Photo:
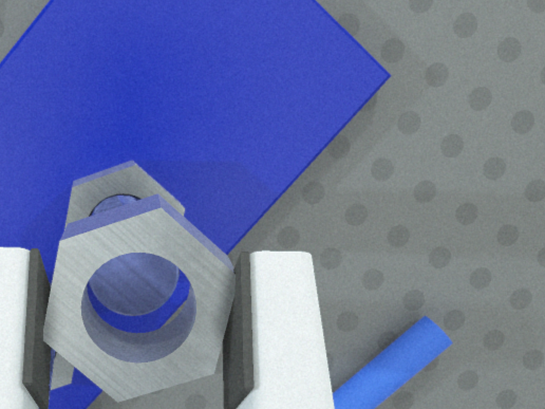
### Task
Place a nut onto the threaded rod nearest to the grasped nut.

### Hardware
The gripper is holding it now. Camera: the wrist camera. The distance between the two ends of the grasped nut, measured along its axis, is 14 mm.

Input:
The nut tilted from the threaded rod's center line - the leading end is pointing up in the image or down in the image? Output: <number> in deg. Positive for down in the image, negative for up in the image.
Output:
-1
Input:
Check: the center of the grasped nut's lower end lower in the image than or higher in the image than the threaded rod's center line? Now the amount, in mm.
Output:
0.0 mm
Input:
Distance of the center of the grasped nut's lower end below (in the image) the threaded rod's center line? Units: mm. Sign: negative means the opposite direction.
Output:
0.0
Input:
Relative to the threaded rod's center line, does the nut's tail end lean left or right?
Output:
Left
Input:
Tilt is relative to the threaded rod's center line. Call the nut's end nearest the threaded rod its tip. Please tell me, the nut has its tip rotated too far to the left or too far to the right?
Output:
Too far to the right.
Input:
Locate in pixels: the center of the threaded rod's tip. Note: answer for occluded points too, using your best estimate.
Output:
(133, 273)
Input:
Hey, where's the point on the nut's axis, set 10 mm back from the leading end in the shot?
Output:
(138, 301)
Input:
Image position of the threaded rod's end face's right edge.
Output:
(176, 273)
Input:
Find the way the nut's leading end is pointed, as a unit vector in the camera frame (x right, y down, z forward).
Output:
[0.04, -0.28, 0.96]
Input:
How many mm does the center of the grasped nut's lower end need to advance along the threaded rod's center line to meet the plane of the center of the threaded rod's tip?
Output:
Can't tell exactly when looking along the axis: roughly 5 to 19 mm. A side view would help.
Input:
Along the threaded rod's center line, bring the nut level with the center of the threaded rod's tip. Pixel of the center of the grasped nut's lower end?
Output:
(135, 273)
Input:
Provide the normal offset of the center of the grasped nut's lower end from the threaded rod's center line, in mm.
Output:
0.2 mm
